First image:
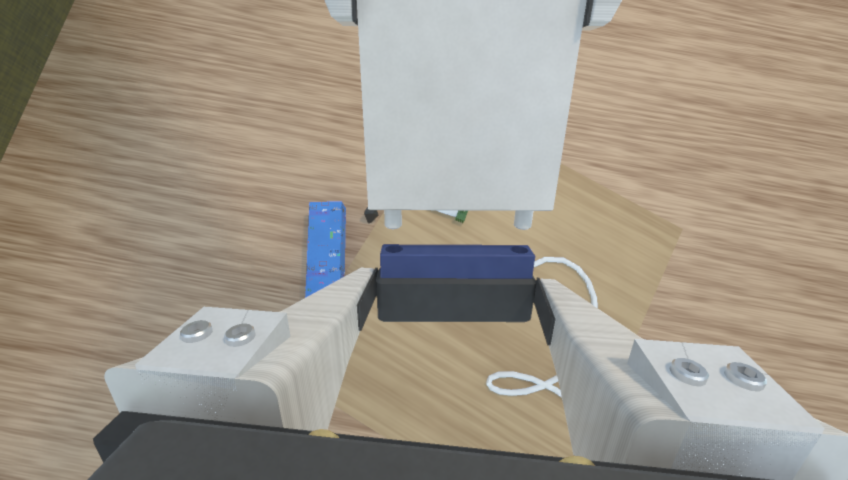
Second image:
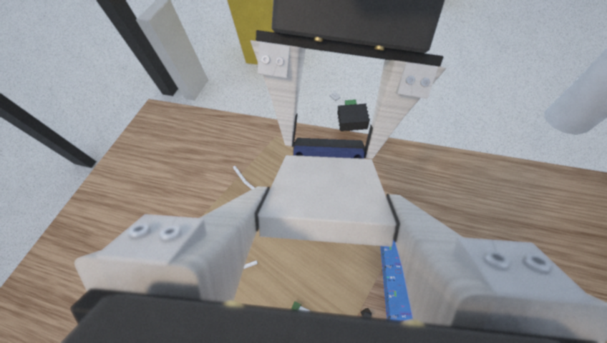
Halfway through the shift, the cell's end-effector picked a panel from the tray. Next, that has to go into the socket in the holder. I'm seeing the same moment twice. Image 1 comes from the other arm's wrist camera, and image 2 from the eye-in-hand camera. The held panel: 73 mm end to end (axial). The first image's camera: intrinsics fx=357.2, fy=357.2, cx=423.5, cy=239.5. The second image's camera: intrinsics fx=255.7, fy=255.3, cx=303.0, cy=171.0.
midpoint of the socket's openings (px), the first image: (456, 249)
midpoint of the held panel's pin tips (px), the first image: (457, 227)
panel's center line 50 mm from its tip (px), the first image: (467, 37)
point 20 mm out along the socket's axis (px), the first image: (460, 186)
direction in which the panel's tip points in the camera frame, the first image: [-0.01, 0.92, 0.40]
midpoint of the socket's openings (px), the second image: (328, 156)
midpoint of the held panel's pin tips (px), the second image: (327, 160)
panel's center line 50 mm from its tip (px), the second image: (326, 200)
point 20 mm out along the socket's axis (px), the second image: (327, 168)
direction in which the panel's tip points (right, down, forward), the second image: [0.10, -0.41, 0.91]
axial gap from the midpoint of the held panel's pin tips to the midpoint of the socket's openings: 0.0074 m
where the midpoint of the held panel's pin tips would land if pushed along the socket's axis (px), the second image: (328, 156)
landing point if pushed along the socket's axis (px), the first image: (456, 249)

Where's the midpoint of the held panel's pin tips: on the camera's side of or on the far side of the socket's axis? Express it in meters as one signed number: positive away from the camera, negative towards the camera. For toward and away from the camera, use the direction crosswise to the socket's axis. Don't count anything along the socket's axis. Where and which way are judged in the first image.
-0.0001
